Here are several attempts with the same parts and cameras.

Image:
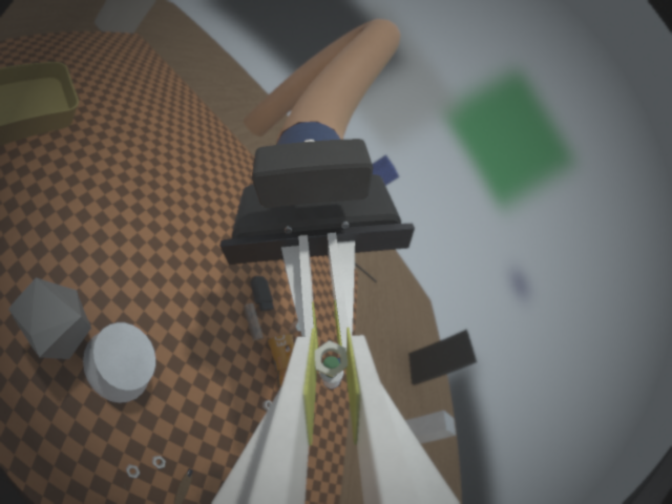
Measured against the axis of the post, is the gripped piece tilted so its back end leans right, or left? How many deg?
0°

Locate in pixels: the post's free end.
x=331, y=364

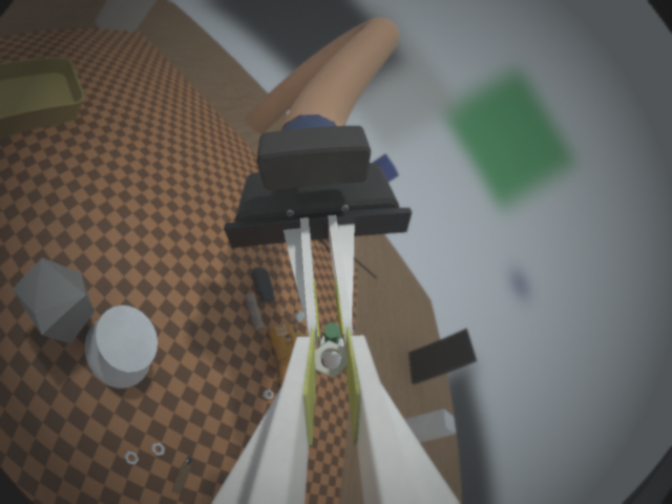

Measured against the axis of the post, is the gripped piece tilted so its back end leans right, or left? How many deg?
Left, 2°

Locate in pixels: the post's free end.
x=331, y=330

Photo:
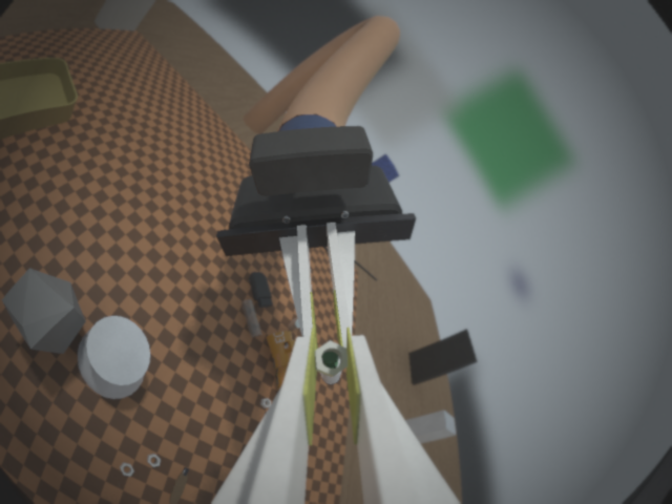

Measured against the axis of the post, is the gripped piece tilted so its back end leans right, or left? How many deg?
Right, 7°

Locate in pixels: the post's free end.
x=330, y=354

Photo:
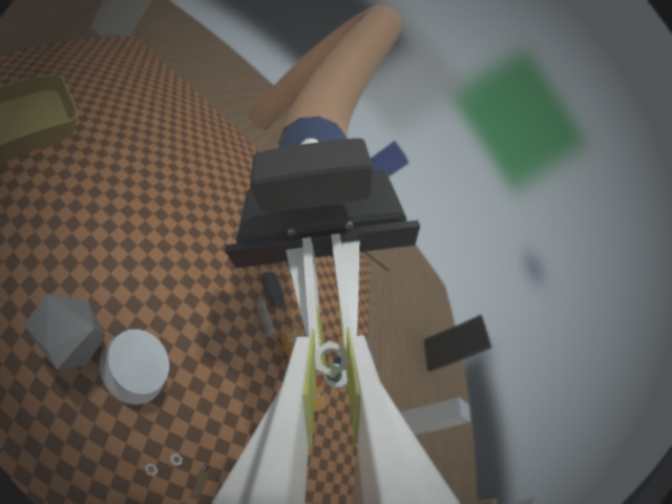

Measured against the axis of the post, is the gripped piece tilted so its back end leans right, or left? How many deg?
Right, 4°

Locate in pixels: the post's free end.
x=332, y=372

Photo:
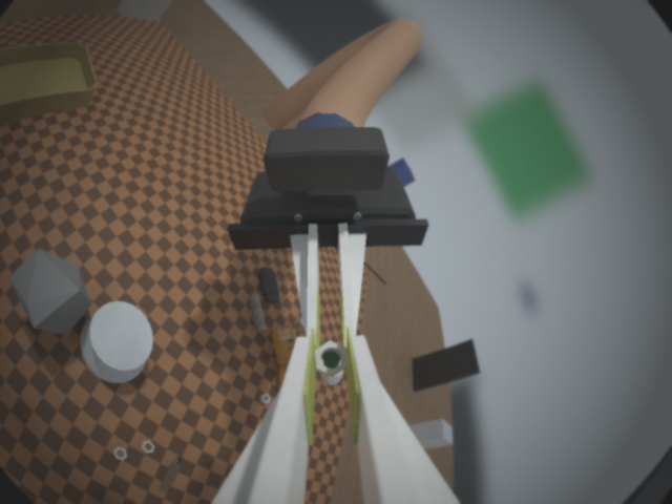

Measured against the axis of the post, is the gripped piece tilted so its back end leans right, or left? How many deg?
Right, 3°

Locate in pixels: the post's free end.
x=331, y=356

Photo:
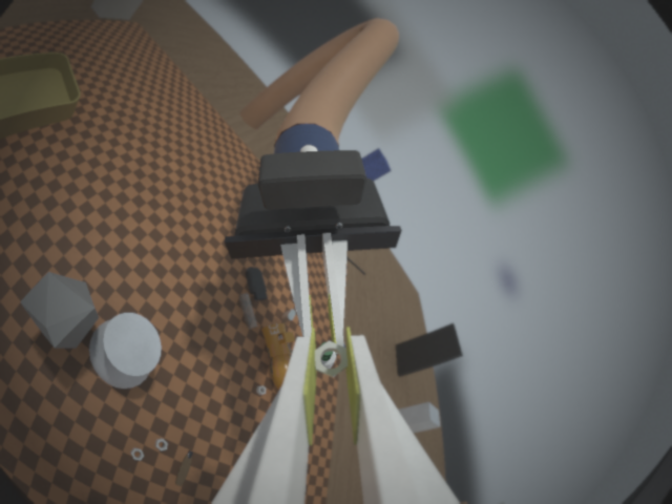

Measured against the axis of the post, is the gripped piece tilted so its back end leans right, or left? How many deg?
Left, 3°

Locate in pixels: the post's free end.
x=326, y=348

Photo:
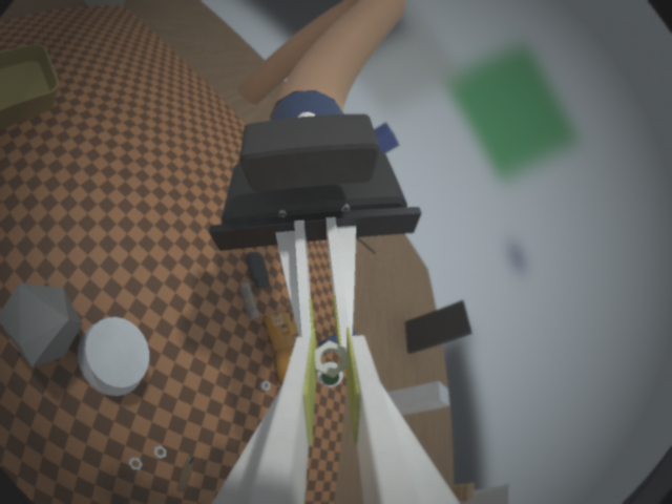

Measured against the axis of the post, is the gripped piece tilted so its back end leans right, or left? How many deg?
Left, 1°

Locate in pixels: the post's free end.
x=330, y=376

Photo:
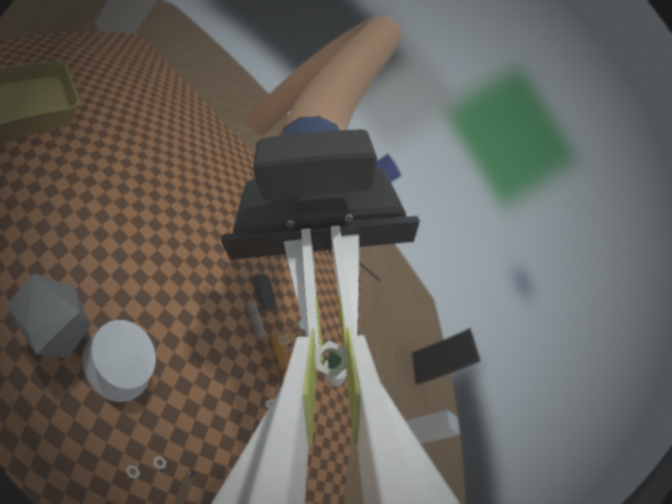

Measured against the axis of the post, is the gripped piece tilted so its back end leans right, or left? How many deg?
Right, 1°

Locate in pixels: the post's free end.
x=336, y=359
